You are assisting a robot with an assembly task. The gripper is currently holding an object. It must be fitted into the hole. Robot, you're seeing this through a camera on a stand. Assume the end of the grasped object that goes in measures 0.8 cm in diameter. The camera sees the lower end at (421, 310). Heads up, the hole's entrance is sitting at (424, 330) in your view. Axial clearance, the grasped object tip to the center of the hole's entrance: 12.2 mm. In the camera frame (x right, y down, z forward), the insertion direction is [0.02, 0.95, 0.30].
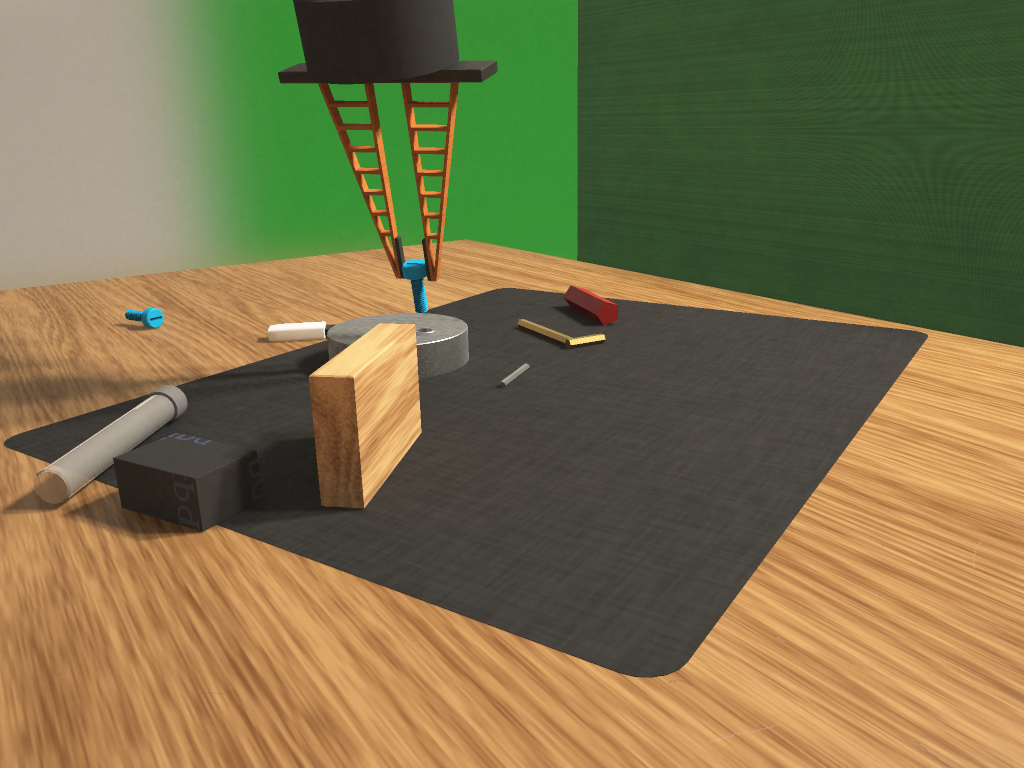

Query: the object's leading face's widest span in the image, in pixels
13 px
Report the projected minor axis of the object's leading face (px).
6 px
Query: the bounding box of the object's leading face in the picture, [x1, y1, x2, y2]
[415, 307, 428, 313]
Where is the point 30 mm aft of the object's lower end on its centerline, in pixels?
(414, 265)
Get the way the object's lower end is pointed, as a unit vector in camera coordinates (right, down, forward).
[0.08, 0.85, 0.53]
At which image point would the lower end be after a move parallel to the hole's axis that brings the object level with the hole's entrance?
(422, 330)
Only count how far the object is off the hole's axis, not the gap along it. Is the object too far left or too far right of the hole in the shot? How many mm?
Left, 1.1 mm
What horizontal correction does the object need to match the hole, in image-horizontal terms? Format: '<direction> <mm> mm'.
right 1.1 mm
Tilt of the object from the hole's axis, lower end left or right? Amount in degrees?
Right, 5.2°
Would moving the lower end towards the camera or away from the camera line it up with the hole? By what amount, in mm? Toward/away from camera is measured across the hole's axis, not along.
Hard to tell from this view: somewhere between 7.0 mm towards and 4.0 mm away. I'd look again from closer, or from another side.
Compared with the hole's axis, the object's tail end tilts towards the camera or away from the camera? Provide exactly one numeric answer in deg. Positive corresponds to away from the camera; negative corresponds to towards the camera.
-13.9
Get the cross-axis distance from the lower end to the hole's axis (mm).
1.1 mm
